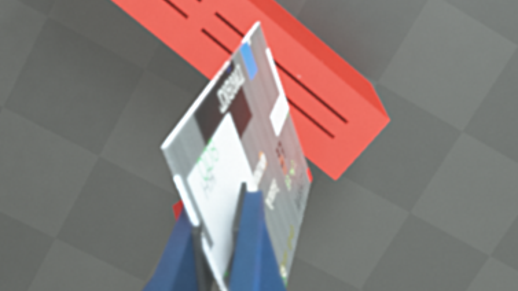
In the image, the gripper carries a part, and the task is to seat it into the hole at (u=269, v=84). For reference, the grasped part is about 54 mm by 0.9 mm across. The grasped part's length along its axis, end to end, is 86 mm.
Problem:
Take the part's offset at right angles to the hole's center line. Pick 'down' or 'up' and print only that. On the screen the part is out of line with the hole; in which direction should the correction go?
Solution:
up

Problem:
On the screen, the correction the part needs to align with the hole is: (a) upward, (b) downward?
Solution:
(a) upward

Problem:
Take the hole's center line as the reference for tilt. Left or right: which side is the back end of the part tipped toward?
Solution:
Left

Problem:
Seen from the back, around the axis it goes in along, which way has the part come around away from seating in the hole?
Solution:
Clockwise

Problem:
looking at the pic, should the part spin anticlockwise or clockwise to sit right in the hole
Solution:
anticlockwise

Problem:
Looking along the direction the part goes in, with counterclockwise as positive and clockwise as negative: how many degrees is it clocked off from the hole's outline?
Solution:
-33°

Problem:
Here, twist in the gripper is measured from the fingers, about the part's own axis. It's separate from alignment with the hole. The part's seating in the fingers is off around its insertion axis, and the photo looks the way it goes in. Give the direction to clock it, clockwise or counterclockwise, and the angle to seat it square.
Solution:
clockwise, 14°

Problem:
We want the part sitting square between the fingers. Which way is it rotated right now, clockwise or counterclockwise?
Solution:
Right now it's rotated counterclockwise, by 14°.

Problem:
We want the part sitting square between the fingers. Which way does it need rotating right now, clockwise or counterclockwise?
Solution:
It needs rotating clockwise, by 14°.

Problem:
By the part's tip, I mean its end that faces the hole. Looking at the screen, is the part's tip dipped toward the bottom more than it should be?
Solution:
No

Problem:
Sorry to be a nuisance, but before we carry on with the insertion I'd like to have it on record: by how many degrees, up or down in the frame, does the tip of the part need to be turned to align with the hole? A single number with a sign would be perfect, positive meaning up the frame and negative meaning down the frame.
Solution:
-9°

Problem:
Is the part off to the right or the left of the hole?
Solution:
It's off to the right.

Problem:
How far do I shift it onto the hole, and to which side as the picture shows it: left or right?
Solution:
5.2 mm to the left
